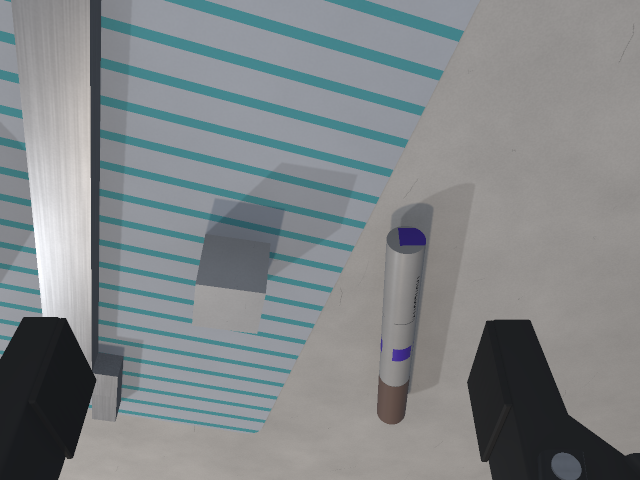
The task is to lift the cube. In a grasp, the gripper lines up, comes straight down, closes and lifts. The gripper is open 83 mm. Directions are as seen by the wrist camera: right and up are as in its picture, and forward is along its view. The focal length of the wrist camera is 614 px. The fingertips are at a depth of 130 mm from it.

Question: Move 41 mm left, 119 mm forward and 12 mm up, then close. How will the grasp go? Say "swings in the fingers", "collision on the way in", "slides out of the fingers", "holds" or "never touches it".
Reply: holds

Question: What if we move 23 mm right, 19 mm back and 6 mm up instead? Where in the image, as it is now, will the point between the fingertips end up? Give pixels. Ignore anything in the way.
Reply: [397, 337]

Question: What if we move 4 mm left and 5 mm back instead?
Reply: [256, 355]
